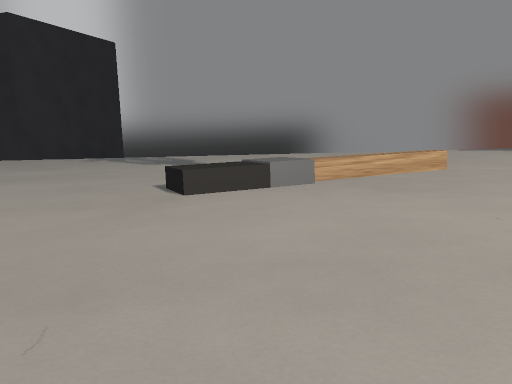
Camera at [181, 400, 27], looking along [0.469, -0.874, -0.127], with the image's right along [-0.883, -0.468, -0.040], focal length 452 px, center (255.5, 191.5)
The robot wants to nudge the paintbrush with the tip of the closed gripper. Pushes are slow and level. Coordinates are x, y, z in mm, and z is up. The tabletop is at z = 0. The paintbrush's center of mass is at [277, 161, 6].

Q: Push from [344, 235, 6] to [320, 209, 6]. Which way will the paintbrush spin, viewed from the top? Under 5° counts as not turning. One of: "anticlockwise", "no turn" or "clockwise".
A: no turn
